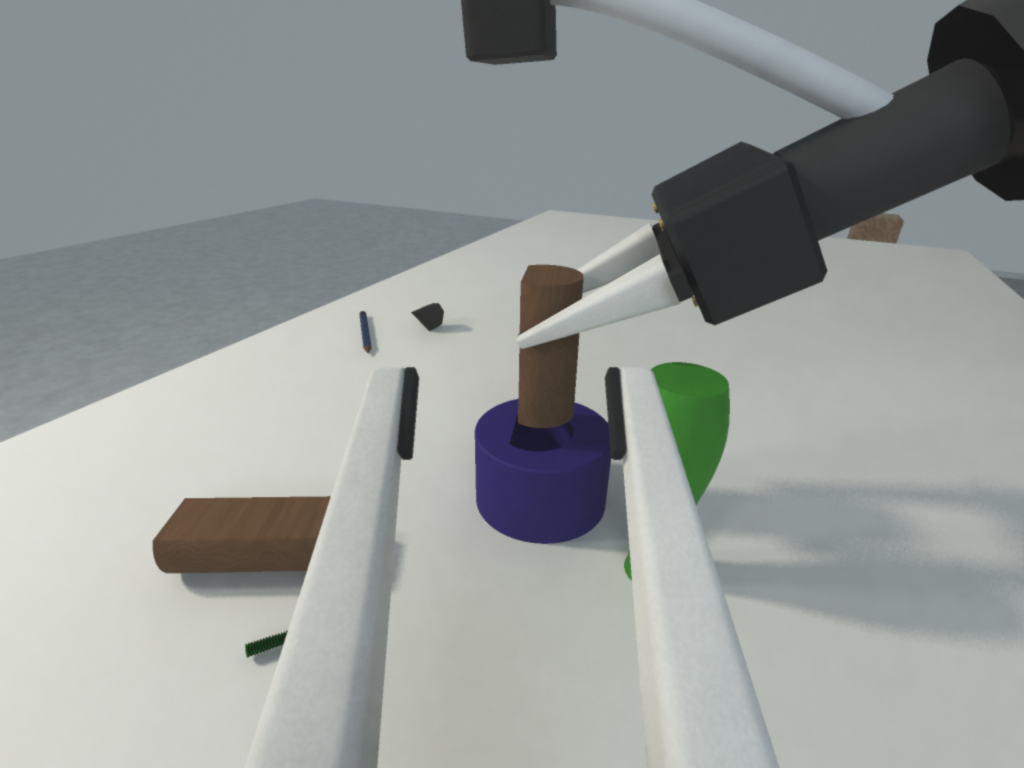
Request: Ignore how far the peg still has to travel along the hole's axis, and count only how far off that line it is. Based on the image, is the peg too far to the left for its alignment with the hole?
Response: No
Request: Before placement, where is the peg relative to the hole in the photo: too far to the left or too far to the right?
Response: It's too far to the right.
